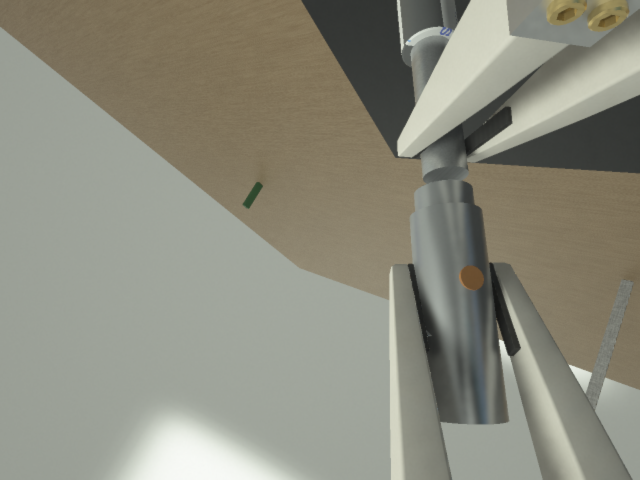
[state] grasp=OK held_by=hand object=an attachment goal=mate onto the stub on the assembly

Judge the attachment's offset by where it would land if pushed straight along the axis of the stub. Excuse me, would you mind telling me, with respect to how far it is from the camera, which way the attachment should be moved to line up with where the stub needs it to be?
Nearer the camera

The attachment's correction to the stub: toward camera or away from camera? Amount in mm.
Toward camera, 4 mm.

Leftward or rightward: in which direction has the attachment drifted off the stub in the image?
Leftward

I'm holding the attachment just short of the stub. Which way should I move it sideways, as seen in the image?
Right.

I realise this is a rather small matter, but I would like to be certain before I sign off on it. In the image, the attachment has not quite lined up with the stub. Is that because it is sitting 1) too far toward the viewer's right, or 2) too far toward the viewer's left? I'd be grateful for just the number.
2
